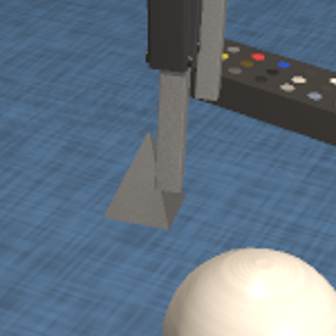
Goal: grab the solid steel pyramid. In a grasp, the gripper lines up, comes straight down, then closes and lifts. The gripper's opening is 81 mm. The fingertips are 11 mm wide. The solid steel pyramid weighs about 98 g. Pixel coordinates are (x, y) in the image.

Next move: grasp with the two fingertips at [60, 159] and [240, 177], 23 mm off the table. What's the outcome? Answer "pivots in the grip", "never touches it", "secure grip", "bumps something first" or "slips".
secure grip
